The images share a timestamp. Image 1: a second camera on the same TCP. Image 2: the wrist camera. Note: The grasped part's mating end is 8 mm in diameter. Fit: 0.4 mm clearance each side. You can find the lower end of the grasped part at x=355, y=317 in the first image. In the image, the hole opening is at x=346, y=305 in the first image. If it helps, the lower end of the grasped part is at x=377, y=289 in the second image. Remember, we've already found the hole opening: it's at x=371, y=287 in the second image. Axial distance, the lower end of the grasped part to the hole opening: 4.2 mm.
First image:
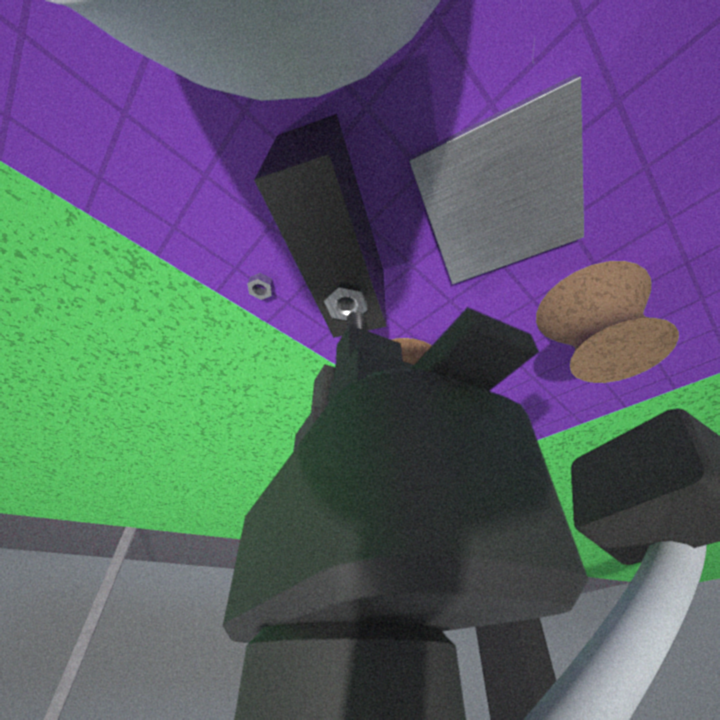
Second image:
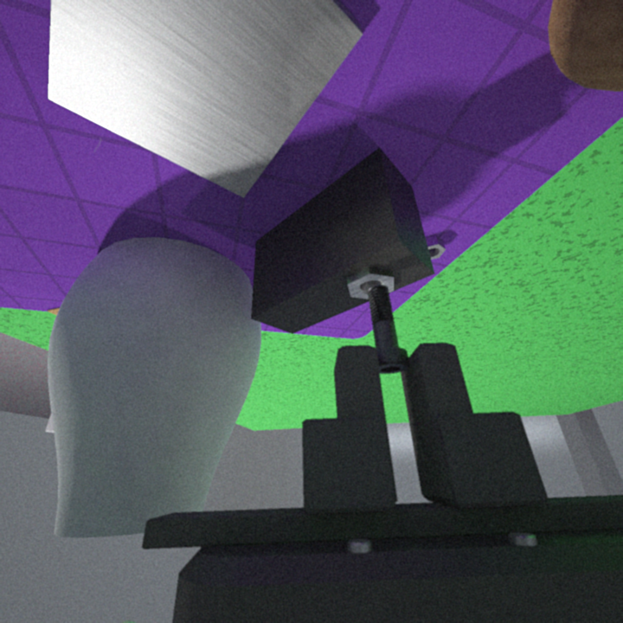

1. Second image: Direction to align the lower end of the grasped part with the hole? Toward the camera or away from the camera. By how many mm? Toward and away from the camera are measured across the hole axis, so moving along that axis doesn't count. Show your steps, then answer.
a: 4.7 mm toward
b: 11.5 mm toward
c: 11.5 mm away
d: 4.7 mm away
The second image: tip at x=377, y=289, hole at x=371, y=287
The first image: tip at x=355, y=317, hole at x=346, y=305
Let g be the gap along the axis, d the offset away from the second image's camera, and s the offset to the right in the second image
s ≈ 2.3 mm
In the second image it looks 1.2 mm out along the axis: 0.86 g + 0.51 d - 0.01 s = 1.2
In the first image it looks 4.4 mm across the axis (right is positive): -0.99 d - 0.13 s = 4.4
Solving: g = 4.2 mm, d = -4.7 mm
Answer: d
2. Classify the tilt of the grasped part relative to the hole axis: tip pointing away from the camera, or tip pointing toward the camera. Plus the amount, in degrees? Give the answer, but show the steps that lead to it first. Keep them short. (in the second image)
If it were straight, the grasped part would be seen about 60° from end-on
It's seen about 59° from end-on
Its back end leans 60 - 59 = 1° toward the camera, so its tip points away from the camera
Answer: 1° away
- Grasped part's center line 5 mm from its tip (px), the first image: x=355, y=324
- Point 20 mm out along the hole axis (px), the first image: x=344, y=336
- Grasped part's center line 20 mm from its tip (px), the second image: x=385, y=339
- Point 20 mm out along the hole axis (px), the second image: x=378, y=334
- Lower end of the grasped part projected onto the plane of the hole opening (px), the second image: x=376, y=280
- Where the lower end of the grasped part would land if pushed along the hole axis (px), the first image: x=355, y=311
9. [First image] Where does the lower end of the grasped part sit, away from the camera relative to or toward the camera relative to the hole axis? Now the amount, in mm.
3.0 mm away
